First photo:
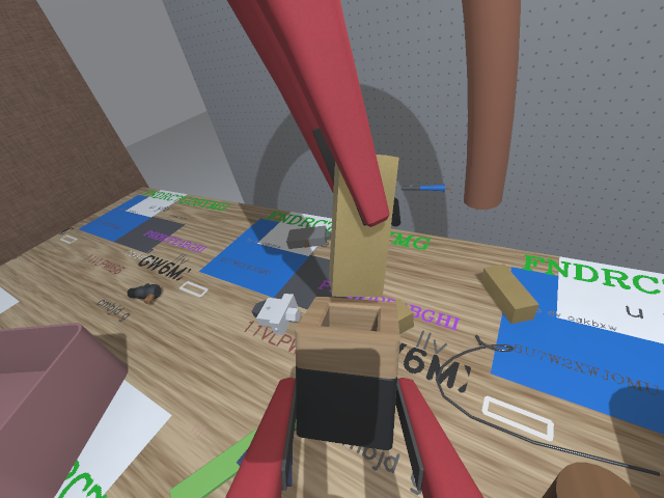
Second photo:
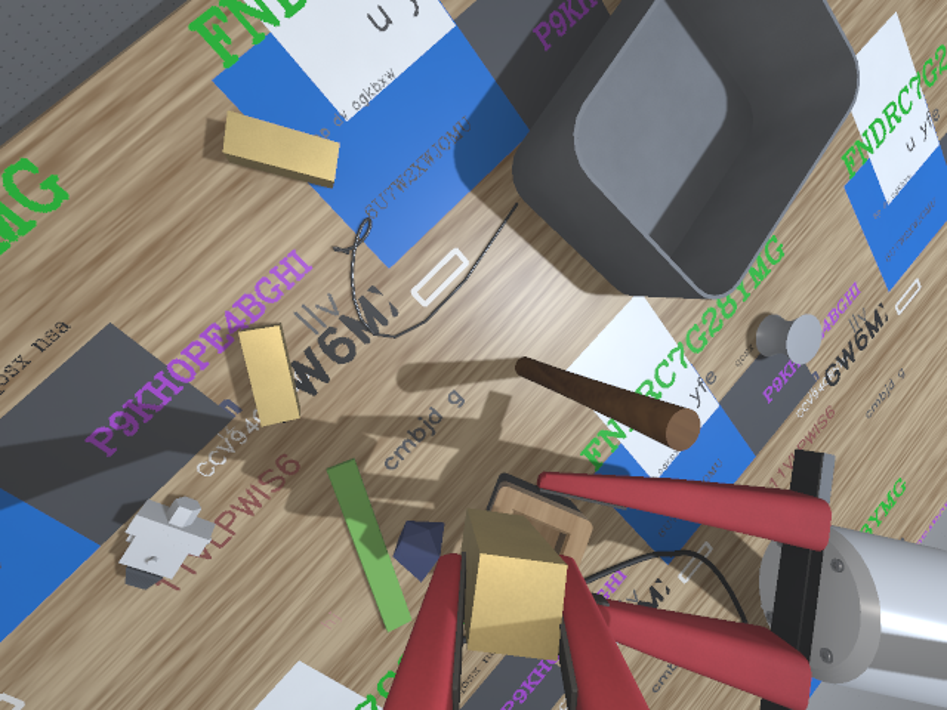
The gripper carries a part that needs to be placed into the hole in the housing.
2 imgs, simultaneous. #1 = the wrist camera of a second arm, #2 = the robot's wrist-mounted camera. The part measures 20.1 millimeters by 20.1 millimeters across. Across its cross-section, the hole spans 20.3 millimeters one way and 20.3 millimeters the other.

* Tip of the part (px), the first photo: (353, 285)
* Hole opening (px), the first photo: (351, 315)
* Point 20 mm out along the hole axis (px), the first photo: (352, 265)
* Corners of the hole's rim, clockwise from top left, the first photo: (329, 303), (378, 307), (377, 330), (319, 324)
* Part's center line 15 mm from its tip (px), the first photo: (356, 252)
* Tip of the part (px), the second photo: (491, 542)
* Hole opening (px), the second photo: (529, 551)
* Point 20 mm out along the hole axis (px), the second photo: (534, 570)
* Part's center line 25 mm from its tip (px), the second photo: (501, 565)
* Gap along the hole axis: 7 mm
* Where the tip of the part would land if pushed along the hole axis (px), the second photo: (491, 536)
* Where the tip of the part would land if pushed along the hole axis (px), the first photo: (353, 301)

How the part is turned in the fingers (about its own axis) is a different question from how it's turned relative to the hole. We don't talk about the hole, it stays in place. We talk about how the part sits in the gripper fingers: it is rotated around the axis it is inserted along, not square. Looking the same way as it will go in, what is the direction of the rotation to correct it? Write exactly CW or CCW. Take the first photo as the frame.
CCW

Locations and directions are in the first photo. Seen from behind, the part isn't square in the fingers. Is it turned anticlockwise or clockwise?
clockwise

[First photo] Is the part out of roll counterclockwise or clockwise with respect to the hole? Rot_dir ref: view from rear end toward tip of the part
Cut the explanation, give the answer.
Counterclockwise

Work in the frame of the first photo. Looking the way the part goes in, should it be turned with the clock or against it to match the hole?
With it

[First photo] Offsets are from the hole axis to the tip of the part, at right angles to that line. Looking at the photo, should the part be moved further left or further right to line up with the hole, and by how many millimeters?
Further left, 1 mm

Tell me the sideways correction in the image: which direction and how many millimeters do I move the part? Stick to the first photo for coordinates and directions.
Left, 1 mm

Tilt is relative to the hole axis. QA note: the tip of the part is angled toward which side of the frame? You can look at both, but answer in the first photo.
Left

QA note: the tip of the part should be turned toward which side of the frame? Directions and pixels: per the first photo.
Right

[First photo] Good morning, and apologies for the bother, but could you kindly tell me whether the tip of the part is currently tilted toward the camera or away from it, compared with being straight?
Away

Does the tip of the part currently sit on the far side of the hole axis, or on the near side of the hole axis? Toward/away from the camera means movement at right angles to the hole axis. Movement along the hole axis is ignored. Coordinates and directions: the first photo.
Far side

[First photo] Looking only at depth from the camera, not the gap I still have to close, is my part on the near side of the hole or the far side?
It's on the far side.
